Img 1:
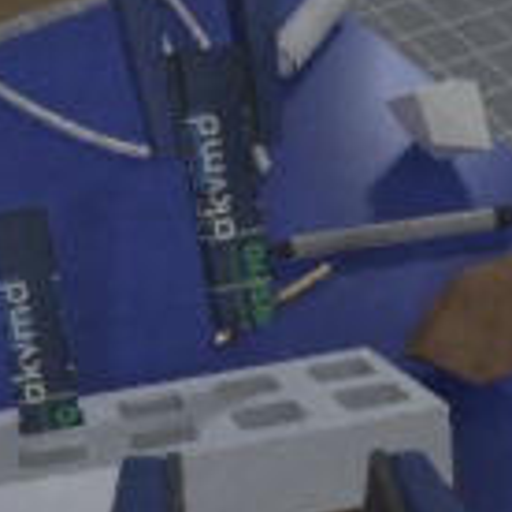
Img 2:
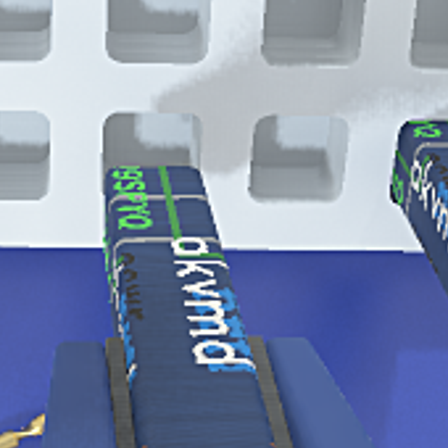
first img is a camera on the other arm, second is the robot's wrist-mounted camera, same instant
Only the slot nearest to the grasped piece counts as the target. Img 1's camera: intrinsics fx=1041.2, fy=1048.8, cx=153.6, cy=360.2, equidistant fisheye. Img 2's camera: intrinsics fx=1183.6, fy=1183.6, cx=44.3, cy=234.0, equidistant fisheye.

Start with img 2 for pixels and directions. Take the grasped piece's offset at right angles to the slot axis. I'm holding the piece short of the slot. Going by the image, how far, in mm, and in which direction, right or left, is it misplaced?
1.4 mm, left
